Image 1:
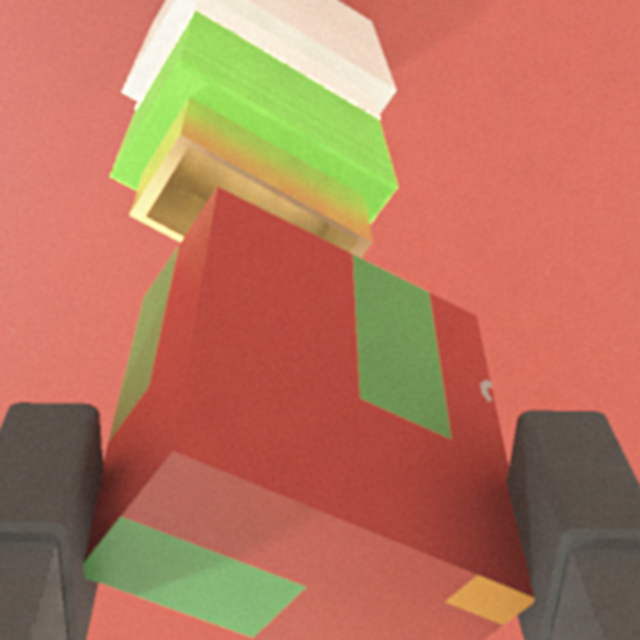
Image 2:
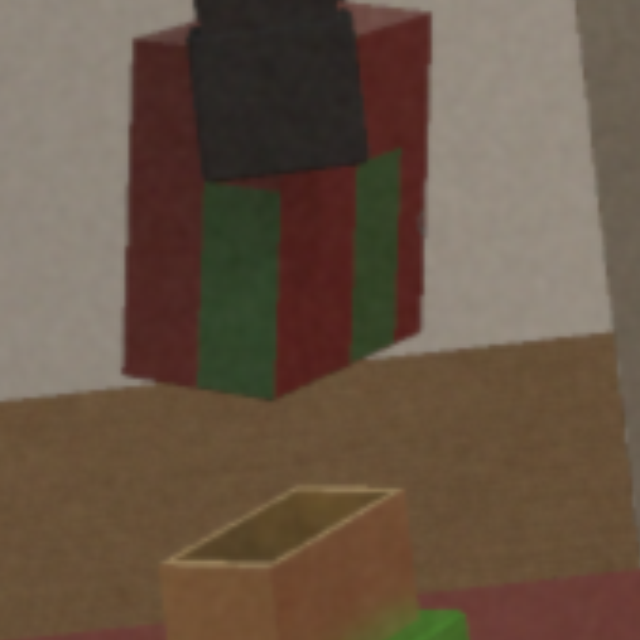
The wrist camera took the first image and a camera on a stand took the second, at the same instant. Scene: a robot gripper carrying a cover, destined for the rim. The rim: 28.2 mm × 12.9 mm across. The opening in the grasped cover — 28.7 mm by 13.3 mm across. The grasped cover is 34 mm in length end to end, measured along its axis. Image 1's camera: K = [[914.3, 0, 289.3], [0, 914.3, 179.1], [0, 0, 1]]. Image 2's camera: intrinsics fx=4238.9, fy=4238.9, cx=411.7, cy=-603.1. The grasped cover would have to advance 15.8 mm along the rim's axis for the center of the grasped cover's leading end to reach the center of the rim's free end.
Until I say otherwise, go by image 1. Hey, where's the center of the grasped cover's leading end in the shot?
[310, 304]
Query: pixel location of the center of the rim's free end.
[252, 228]
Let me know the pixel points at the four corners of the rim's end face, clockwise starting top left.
[179, 134], [373, 242], [318, 314], [129, 215]
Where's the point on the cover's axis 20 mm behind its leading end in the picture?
[308, 446]
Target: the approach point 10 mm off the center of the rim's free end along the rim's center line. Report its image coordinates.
[250, 269]
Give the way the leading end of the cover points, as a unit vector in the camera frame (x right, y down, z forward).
[0.03, -0.55, 0.84]
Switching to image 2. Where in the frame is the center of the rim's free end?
[284, 525]
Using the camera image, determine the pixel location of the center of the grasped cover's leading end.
[275, 355]
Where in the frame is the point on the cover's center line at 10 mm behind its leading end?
[278, 258]
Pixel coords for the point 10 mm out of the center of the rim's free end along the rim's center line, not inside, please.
[272, 427]
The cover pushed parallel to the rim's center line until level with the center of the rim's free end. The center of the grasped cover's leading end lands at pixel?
[293, 507]
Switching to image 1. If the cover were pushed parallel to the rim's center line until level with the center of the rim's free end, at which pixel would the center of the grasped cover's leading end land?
[306, 236]
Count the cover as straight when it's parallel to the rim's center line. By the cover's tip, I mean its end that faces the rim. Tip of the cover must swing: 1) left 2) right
1
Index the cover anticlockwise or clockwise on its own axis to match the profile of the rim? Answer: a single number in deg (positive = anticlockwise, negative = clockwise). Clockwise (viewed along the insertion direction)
-1.3
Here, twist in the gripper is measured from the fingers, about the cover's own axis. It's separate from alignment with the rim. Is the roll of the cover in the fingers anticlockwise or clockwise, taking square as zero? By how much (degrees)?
Clockwise, 28.9°
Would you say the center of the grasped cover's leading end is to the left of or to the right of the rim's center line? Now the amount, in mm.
Right, 6.8 mm
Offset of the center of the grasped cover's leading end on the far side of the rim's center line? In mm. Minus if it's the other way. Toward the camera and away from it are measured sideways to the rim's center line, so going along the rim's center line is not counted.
1.2
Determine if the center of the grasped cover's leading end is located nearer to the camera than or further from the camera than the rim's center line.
Further
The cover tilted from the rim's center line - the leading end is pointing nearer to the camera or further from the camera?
Nearer
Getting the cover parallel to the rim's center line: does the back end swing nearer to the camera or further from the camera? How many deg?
Nearer, 8.3°
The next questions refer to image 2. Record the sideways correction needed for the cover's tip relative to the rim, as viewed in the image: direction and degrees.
Right, 8.3°
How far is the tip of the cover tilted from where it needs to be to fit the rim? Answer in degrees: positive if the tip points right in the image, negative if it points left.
-8.3°
